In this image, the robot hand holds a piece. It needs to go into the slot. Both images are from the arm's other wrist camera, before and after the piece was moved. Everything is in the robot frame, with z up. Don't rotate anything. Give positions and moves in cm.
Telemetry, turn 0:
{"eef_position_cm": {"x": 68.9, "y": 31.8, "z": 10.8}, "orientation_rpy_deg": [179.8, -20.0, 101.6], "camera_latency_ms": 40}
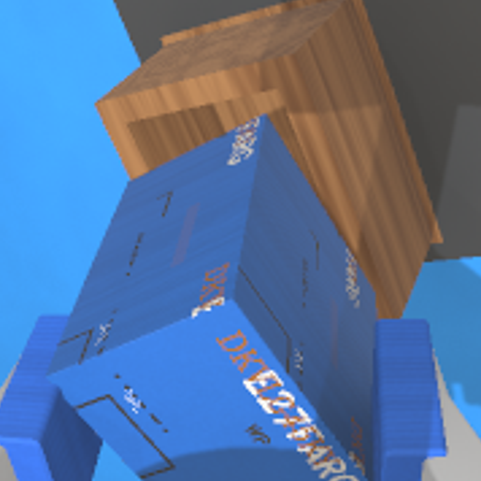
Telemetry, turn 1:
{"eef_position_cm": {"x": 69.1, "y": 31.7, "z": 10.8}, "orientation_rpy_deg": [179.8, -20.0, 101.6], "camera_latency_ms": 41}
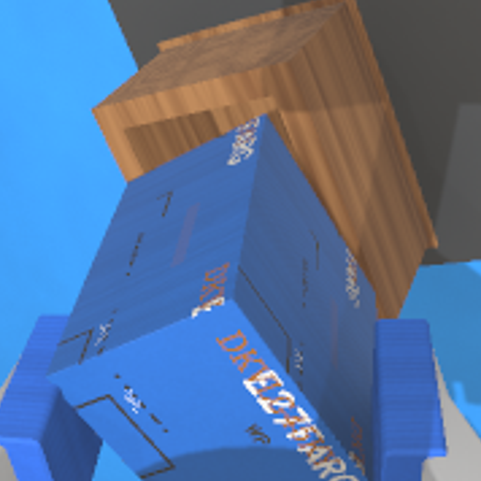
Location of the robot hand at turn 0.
{"x": 68.9, "y": 31.8, "z": 10.8}
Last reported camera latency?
41 ms
